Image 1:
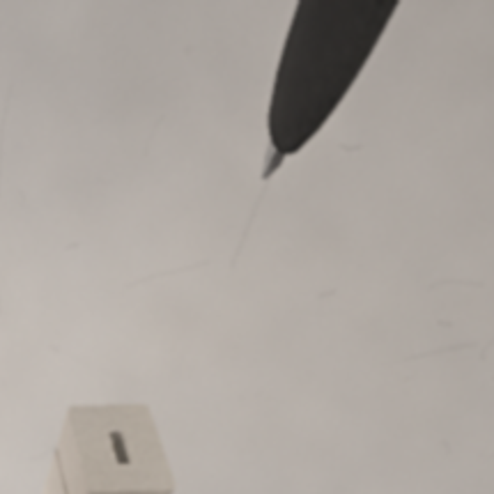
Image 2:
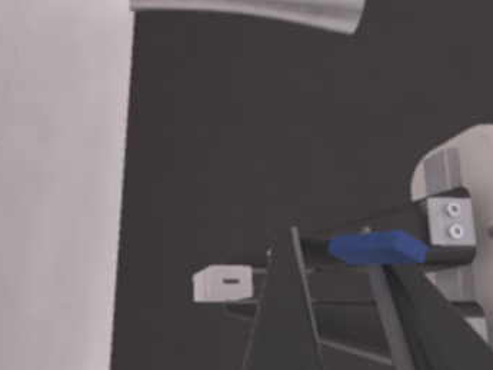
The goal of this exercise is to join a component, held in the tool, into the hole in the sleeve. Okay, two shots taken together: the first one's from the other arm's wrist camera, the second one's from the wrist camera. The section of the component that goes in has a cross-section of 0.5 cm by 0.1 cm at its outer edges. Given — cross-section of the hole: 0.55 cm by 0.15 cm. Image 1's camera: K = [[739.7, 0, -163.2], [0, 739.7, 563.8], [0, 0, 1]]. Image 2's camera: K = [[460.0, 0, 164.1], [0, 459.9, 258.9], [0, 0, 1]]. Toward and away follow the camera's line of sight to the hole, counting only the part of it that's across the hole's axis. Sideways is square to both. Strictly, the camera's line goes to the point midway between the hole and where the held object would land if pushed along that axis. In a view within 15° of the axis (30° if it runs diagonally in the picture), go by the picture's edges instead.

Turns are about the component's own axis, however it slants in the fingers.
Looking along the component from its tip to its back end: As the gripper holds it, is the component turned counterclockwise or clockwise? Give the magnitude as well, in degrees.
19.6° counterclockwise

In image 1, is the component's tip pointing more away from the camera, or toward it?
Away
